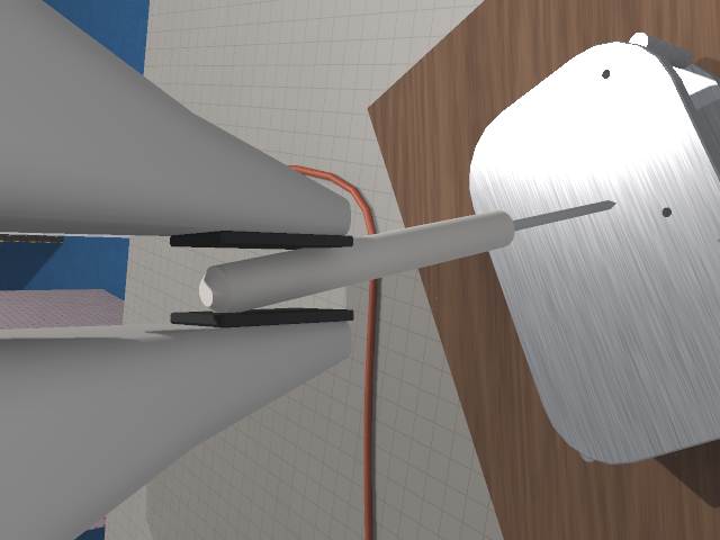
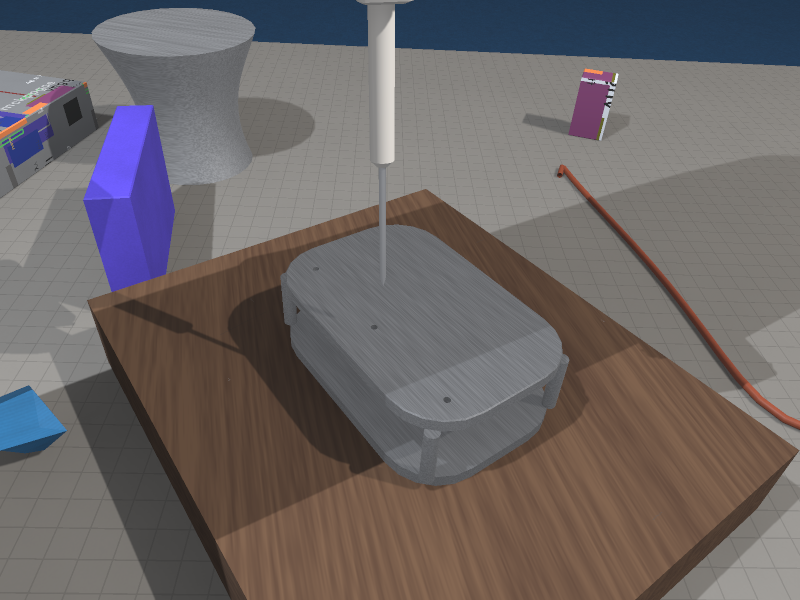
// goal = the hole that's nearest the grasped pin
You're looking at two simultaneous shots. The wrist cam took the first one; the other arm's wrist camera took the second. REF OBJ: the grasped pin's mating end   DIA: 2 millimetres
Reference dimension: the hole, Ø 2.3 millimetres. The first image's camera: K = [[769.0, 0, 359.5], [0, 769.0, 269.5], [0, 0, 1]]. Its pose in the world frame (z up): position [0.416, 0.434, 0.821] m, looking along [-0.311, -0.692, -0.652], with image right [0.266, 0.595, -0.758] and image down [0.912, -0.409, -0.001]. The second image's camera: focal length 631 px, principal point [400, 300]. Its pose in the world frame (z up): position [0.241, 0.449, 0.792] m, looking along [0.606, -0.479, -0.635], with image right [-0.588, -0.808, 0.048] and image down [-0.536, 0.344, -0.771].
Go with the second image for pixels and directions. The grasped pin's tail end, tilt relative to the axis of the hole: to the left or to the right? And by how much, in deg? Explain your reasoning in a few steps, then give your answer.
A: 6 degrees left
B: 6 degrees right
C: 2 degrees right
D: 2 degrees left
Tip at [382, 285]
50 mm back along its center line: [381, 125]
If it were straight, that would be at [388, 136]
The difference has a component of 7.1 px to the left
At about 3.73 px/mm, that's 7.1 / 3.73 = 1.9 mm
Its tail end leans asin(1.9 / 50) = 2° that way, so its tip points to the right
So: D

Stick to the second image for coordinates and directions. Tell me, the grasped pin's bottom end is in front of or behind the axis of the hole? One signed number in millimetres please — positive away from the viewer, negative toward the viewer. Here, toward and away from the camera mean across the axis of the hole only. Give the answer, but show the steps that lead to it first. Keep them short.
The second image: tip at [382, 285], hole at [374, 327]
The first image: tip at [615, 203], hole at [666, 212]
Let g be the gap along the axis, d the offset away from the second image's camera, and s the offset to the right in the second image
s ≈ 2.3 mm
In the second image it looks 13.0 mm out along the axis: 0.74 g + 0.67 d = 13.0
In the first image it looks -0.8 mm across the axis (down is positive): 1.0 d - 0.05 s = -0.8
Solving: g = 18.2 mm, d = -0.7 mm
So: -0.7

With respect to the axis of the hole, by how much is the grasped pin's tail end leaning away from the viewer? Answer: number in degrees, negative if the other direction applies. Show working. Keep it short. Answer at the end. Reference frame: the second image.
If it were straight, the grasped pin would be seen about 52° from end-on
It's seen about 62° from end-on
Its tail end leans 62 - 52 = 10° away from the viewer, so its tip points toward the viewer
So: 10
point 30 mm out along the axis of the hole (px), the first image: [593, 205]
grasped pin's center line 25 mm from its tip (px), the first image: [548, 218]
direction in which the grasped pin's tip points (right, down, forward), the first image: [0.74, -0.17, 0.64]
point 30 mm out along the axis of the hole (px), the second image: [376, 253]
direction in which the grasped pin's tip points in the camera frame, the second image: [-0.01, 0.87, 0.50]
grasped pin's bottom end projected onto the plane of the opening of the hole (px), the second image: [381, 328]
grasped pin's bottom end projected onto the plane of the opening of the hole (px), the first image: [658, 207]

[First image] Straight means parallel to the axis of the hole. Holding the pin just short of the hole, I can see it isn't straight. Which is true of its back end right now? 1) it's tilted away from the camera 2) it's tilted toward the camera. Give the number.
2

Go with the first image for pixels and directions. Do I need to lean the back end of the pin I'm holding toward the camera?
No.

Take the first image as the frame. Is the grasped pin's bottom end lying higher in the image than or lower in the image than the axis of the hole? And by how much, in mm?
0.8 mm higher

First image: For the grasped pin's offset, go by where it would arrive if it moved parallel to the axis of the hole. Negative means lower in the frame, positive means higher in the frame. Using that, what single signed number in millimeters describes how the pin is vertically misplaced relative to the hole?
+0.8 mm
